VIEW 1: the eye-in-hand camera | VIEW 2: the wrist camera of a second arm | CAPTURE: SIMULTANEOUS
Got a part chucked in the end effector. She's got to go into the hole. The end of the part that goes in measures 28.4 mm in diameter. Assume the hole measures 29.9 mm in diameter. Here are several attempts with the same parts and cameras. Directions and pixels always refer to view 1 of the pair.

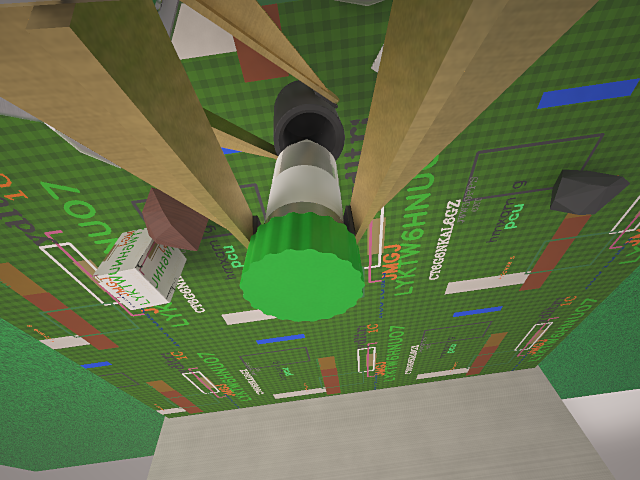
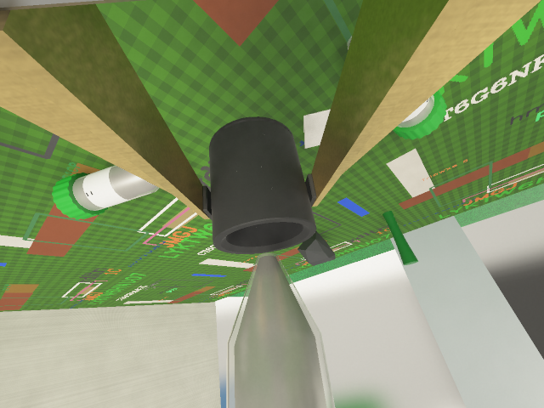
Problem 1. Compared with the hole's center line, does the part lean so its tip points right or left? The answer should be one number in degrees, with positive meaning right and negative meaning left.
5
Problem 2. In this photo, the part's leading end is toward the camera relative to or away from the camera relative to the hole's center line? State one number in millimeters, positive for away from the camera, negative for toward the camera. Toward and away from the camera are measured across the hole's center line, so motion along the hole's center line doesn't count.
-1.3

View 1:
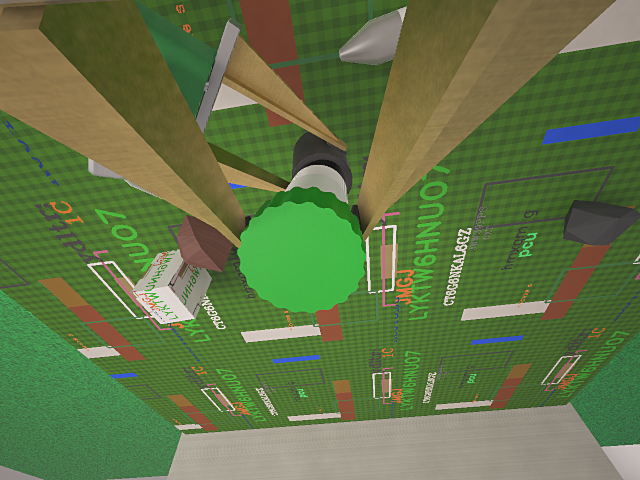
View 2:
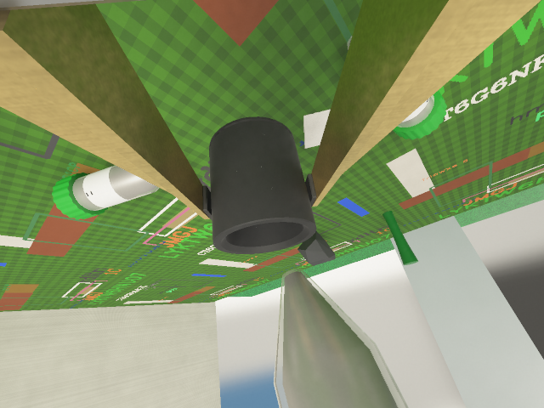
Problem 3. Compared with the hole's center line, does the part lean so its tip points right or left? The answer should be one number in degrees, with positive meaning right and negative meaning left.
5
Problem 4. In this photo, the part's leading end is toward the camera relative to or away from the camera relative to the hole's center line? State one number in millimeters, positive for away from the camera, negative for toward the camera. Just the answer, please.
-9.2

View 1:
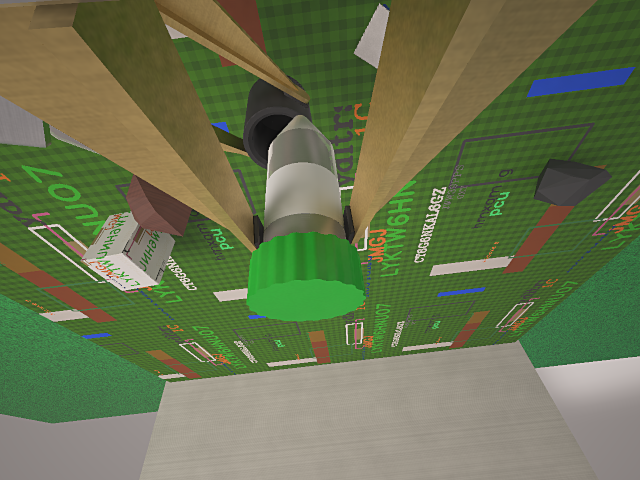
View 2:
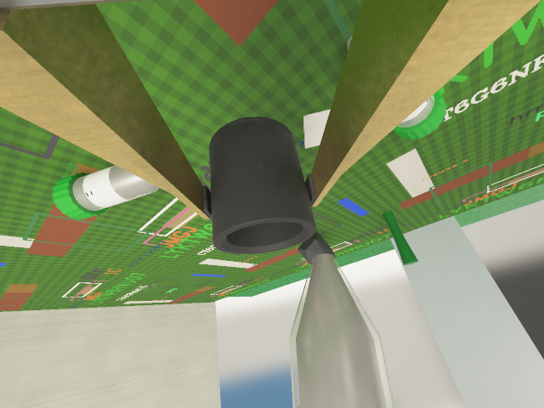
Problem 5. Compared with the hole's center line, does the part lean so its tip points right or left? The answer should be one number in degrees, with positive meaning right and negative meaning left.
2
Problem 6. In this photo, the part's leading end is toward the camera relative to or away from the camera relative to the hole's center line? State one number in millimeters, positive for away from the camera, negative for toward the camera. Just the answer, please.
-16.4

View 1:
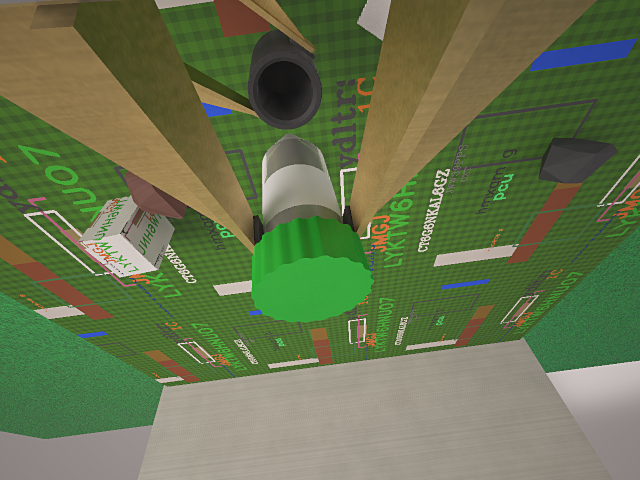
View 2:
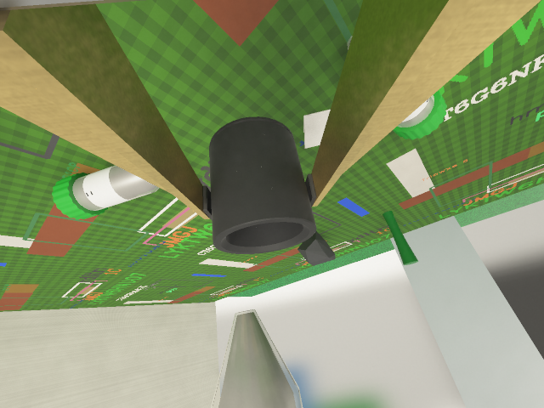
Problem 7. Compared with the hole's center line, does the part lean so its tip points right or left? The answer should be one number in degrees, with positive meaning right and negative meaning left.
-2
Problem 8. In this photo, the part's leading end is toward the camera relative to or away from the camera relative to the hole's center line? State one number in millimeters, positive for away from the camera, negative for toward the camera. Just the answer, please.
13.6
